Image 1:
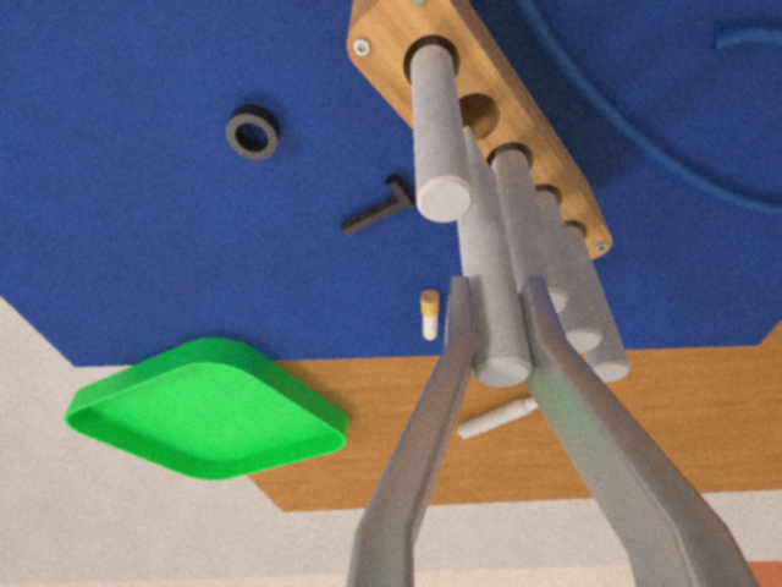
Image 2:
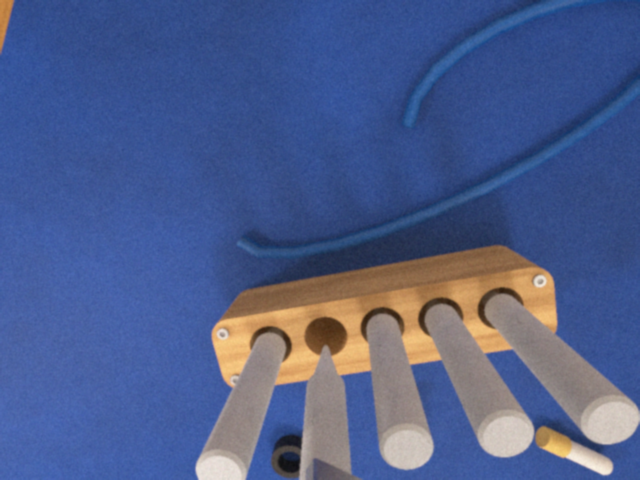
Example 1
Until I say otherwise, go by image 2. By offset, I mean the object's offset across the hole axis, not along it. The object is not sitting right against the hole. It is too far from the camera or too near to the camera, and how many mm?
Too far from the camera, by 2.7 mm.

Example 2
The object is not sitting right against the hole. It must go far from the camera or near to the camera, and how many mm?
Near to the camera, by 2.7 mm.

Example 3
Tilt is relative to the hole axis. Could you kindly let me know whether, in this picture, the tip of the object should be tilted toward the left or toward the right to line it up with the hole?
The tip should be tilted toward the right.
